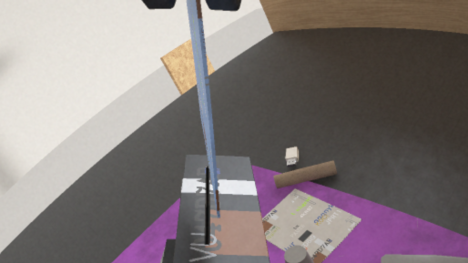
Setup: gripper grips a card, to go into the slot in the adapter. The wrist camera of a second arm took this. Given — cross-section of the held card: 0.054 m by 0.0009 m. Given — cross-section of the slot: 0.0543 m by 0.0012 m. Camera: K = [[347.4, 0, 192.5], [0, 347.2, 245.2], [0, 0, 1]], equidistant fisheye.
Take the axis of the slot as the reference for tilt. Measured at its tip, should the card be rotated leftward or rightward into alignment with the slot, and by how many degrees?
Leftward, 6°
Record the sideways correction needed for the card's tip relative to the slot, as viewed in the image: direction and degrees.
Left, 6°
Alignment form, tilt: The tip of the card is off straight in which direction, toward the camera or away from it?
The tip is off straight by 16° away from the camera.
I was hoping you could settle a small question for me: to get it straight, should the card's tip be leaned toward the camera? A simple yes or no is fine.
Yes
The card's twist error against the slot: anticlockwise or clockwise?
The twist error is anticlockwise.
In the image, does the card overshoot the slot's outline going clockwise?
No.
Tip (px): (209, 161)
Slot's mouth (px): (207, 199)
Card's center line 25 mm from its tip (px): (203, 107)
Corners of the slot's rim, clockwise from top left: (206, 167), (209, 167), (208, 242), (205, 241)
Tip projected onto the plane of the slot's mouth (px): (207, 198)
